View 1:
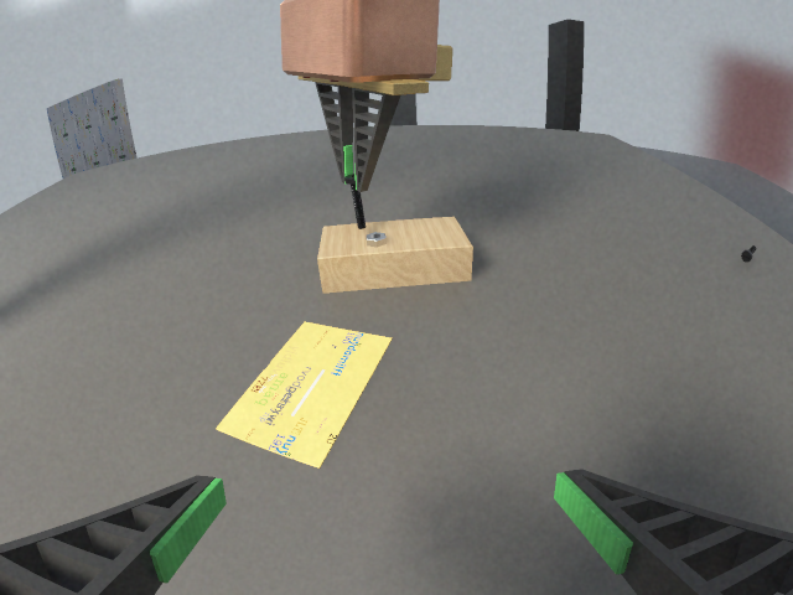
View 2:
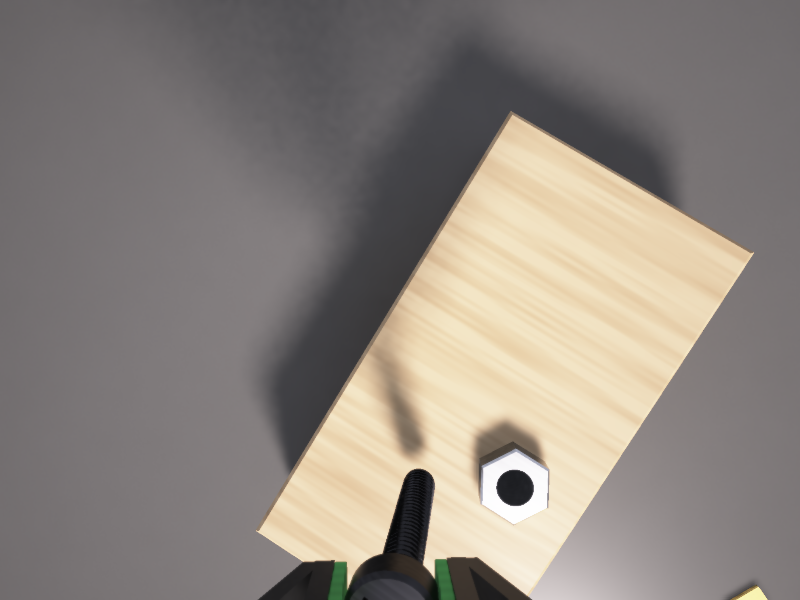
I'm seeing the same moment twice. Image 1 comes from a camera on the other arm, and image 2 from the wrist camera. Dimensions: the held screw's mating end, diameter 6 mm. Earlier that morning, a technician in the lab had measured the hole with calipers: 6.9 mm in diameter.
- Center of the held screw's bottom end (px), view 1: (361, 227)
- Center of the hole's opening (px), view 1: (375, 236)
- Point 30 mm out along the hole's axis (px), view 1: (372, 191)
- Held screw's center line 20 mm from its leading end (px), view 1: (357, 199)
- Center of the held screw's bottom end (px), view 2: (419, 483)
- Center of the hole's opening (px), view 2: (515, 488)
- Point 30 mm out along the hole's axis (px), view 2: (549, 581)
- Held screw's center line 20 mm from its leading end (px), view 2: (406, 541)
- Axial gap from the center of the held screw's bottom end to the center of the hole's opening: 0 mm
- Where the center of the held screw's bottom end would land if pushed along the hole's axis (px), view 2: (419, 482)
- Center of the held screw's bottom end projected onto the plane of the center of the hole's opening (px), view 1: (361, 228)

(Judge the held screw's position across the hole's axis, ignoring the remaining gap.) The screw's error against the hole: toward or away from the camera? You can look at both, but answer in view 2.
Toward

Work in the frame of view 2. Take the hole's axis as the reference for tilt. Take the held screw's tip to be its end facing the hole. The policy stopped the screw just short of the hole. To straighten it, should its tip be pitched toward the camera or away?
Its tip should be pitched away from the camera.

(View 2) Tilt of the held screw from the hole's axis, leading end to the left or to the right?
Right

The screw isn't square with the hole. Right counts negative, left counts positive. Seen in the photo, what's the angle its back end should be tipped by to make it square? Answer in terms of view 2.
-3°
